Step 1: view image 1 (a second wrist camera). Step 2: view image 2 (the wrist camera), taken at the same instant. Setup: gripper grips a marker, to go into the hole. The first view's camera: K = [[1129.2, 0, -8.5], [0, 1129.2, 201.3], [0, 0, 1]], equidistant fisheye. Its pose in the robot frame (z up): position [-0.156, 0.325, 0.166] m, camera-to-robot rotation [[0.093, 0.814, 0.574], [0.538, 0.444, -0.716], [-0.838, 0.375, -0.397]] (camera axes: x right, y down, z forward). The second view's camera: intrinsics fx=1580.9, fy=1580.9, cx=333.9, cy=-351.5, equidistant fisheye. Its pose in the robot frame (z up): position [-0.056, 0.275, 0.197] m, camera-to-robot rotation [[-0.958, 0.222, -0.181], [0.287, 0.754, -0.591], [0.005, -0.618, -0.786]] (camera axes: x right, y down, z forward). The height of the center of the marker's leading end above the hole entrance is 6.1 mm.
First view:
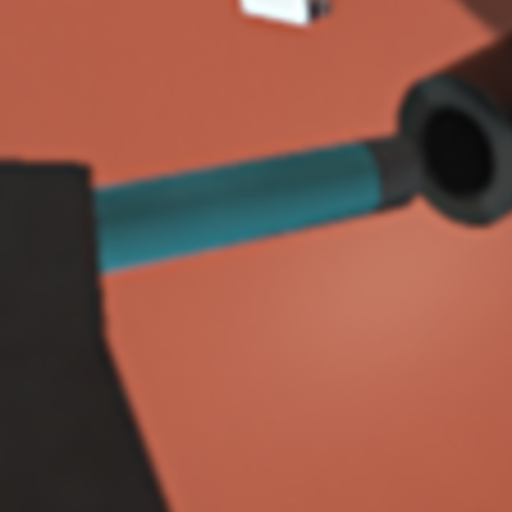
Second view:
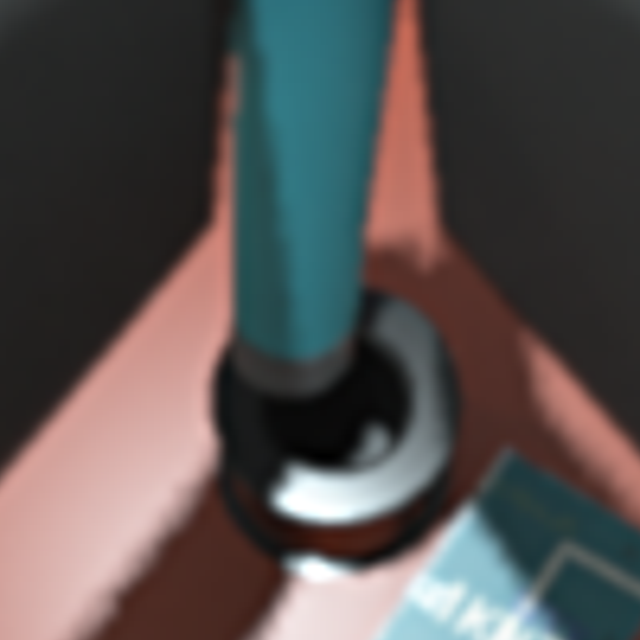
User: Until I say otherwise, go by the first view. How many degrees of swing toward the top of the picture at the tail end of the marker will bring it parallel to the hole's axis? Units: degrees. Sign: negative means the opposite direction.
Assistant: -14.2
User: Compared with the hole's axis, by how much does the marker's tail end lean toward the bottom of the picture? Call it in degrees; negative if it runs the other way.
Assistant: -14.2
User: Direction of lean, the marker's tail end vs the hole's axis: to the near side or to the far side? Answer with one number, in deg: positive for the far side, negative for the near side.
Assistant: 3.2
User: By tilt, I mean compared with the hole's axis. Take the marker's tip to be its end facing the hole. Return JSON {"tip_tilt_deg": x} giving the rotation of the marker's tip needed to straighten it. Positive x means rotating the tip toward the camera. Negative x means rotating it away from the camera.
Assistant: {"tip_tilt_deg": -3.2}
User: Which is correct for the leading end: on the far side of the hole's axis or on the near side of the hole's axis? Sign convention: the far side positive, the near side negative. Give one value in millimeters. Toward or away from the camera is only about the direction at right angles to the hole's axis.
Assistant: 5.5
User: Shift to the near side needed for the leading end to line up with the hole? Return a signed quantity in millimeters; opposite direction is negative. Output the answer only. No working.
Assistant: 5.5
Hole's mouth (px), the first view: (454, 153)
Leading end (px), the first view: (401, 170)
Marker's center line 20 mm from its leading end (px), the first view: (292, 192)
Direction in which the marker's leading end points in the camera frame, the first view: [0.94, -0.17, 0.30]
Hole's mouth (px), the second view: (335, 398)
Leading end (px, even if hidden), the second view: (289, 346)
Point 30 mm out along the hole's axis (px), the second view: (337, 327)
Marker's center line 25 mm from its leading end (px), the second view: (300, 207)
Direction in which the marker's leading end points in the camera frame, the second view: [-0.06, 0.79, 0.61]
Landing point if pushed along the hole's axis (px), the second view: (290, 359)
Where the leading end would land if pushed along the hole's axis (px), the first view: (427, 155)
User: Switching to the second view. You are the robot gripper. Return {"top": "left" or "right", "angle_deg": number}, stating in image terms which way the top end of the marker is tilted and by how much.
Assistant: {"top": "right", "angle_deg": 3.1}
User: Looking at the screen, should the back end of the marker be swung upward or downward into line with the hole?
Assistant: downward
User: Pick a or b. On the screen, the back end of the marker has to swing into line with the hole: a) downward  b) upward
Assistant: a
